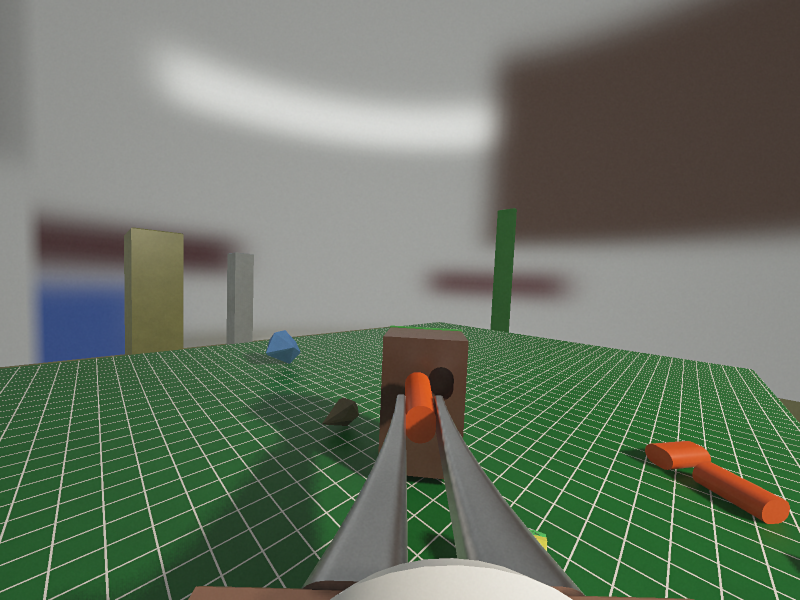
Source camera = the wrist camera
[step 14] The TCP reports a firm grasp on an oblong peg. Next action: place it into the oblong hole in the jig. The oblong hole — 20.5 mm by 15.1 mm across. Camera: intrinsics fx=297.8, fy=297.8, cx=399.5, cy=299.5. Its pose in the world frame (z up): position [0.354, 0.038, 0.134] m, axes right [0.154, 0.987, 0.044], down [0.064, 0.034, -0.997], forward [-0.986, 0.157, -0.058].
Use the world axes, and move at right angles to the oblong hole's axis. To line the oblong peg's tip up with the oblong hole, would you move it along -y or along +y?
+y
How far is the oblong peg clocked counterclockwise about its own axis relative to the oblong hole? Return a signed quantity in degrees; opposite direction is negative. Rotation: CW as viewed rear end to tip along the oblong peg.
+1.0
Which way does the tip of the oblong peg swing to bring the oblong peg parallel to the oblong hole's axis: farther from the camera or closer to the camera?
farther
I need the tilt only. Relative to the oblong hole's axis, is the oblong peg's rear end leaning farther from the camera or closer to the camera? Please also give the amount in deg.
8.9° farther
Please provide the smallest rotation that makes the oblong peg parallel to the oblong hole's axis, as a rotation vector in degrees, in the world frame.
[-2, -8, -5]
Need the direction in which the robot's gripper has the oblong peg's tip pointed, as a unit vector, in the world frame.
[-0.98, 0.16, 0.15]
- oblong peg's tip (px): (417, 388)
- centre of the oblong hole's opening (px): (441, 383)
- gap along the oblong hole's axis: 8 mm
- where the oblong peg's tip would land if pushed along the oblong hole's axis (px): (417, 383)
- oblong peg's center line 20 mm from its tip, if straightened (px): (415, 401)
